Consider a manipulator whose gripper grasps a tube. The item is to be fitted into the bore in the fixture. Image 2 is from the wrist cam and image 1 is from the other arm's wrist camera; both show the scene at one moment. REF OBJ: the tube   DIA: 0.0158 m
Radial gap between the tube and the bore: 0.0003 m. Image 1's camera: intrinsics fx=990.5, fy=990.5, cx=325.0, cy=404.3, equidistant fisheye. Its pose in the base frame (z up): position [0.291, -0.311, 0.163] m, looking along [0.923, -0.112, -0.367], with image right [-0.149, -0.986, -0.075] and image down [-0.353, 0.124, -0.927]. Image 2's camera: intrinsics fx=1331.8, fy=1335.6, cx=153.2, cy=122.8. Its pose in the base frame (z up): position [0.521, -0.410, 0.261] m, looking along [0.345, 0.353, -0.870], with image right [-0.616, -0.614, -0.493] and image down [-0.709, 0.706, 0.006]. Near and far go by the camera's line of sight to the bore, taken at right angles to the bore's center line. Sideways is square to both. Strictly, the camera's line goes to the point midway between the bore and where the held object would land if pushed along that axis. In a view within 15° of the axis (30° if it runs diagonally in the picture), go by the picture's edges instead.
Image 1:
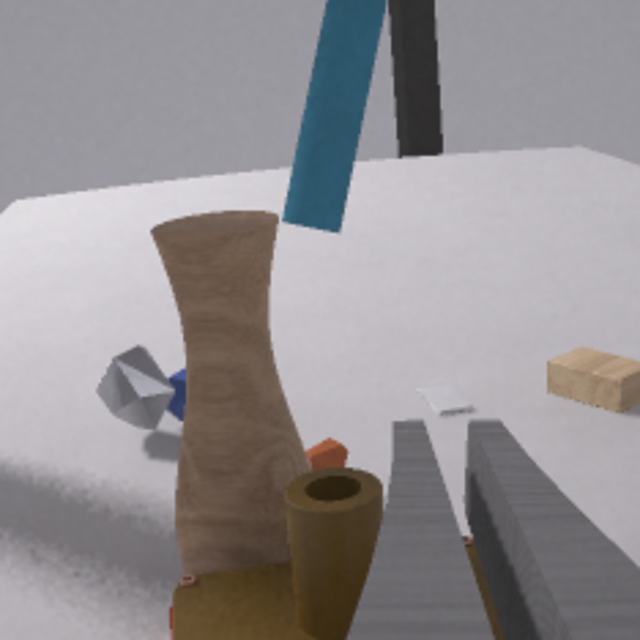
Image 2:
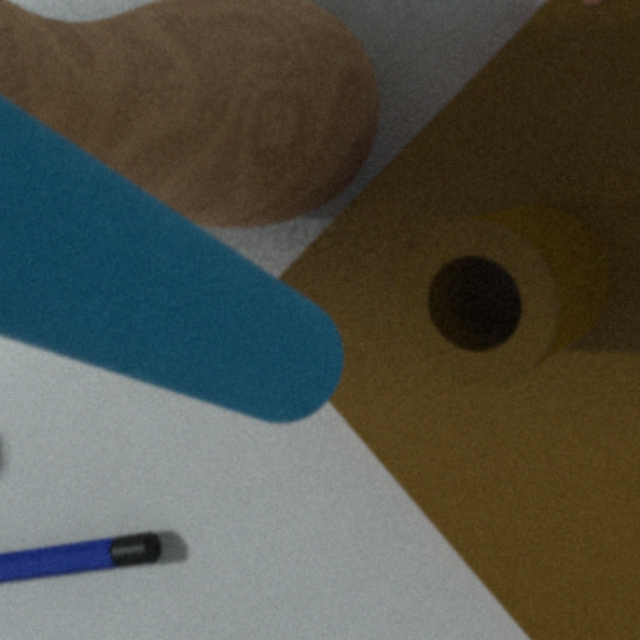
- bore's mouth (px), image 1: [333, 488]
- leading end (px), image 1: [310, 227]
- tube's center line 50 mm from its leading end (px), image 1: [348, 44]
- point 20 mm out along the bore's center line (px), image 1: [328, 424]
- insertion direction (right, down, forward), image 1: [0.08, 0.93, 0.37]
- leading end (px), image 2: [280, 358]
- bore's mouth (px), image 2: [473, 303]
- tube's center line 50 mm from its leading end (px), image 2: [120, 280]
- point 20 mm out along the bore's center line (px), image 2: [437, 319]
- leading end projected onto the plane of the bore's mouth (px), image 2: [460, 288]
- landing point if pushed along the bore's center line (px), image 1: [331, 483]

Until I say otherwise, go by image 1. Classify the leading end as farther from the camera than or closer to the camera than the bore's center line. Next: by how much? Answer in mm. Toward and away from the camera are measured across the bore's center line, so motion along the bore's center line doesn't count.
farther, 3 mm

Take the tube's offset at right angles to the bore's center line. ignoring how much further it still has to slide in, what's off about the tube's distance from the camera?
it's too far

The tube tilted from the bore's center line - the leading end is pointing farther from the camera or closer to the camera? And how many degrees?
closer, 10°

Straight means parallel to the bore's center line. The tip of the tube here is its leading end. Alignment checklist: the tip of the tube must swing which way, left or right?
right

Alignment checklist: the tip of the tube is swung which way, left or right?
left

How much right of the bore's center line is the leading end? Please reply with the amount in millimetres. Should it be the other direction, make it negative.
0

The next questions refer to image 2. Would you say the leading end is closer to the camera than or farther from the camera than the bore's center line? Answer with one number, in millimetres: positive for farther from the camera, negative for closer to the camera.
1

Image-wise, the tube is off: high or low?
High
